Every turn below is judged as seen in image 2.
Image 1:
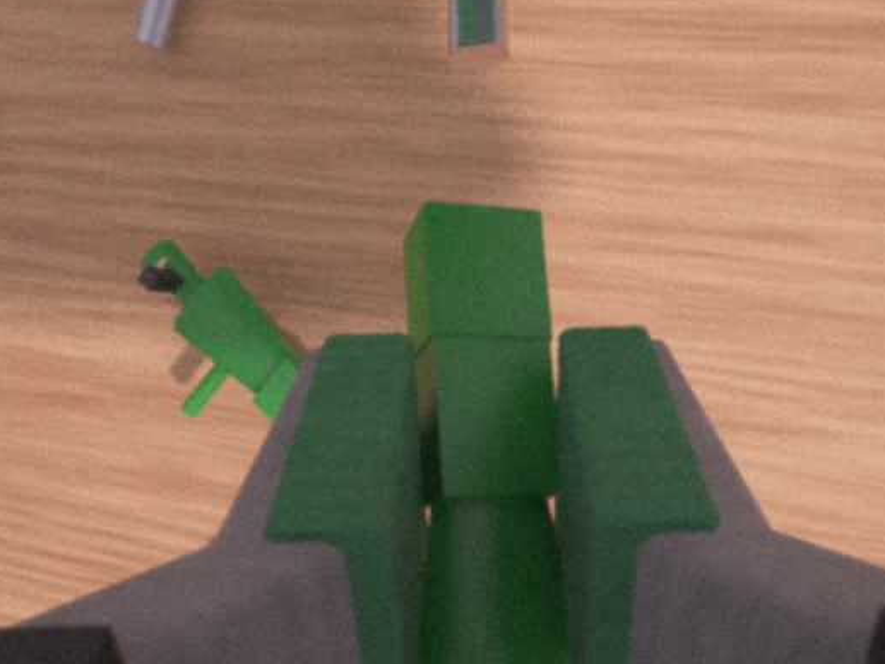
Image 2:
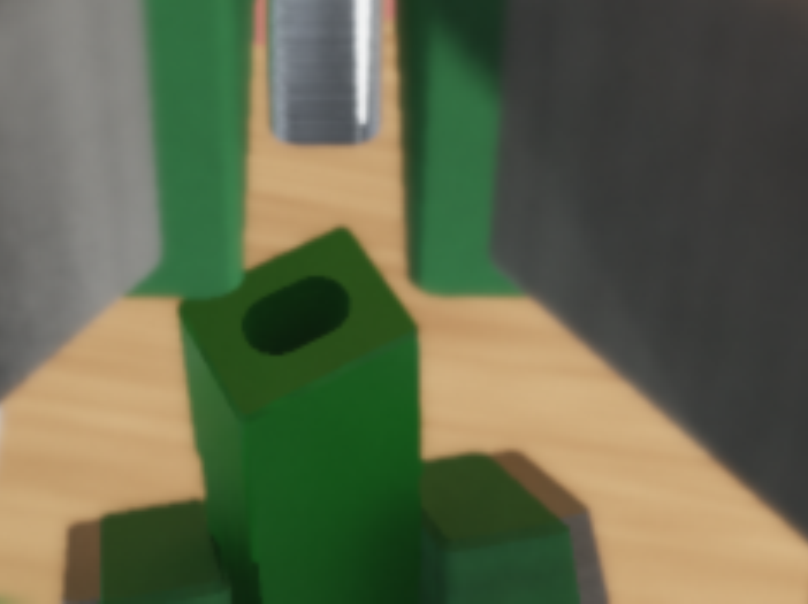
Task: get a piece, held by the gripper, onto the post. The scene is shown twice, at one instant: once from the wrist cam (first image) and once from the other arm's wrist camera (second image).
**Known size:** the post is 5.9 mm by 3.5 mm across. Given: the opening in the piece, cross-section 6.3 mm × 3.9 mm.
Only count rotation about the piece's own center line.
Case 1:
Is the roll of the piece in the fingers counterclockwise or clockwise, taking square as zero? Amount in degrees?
counterclockwise, 18°
